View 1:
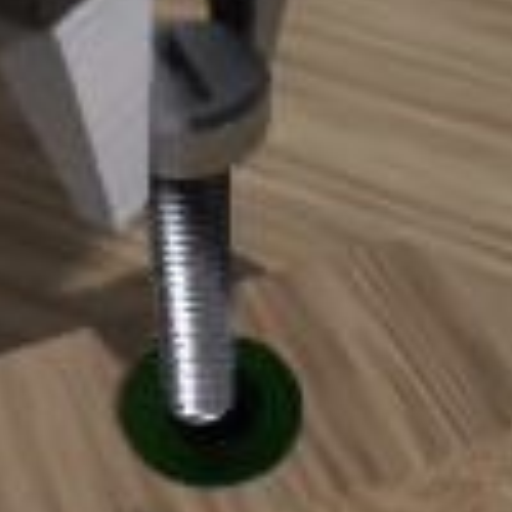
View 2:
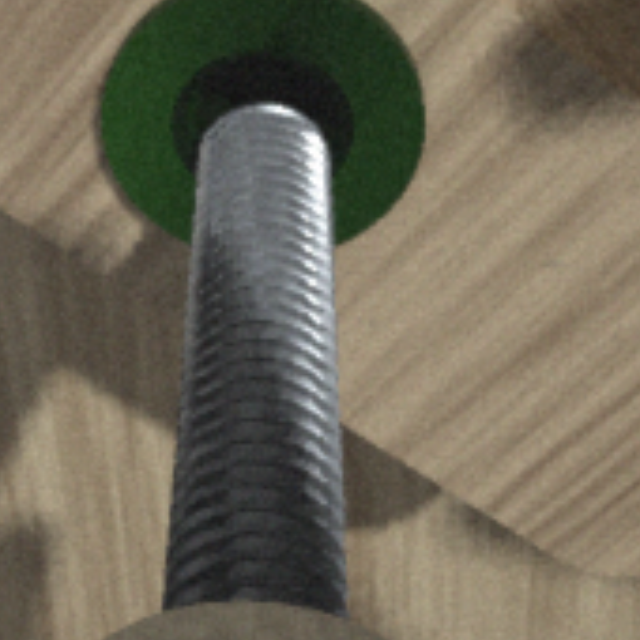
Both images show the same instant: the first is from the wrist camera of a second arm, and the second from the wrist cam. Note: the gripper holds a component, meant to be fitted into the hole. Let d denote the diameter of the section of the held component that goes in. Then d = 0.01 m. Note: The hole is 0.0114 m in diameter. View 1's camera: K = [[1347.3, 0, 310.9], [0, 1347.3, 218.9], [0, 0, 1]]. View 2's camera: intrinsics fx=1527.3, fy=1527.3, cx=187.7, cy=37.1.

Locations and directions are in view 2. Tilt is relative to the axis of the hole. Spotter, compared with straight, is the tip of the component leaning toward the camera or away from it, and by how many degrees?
Toward the camera, 2°
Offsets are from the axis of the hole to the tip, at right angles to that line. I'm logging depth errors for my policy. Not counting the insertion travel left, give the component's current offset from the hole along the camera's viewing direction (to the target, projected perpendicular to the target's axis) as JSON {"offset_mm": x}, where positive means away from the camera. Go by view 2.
{"offset_mm": 2.1}
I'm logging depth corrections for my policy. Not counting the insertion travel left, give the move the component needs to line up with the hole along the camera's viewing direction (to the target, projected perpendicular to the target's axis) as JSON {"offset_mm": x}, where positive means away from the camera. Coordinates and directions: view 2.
{"offset_mm": -2.1}
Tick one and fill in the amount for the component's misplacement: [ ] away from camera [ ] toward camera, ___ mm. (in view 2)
Away from camera, 2.1 mm
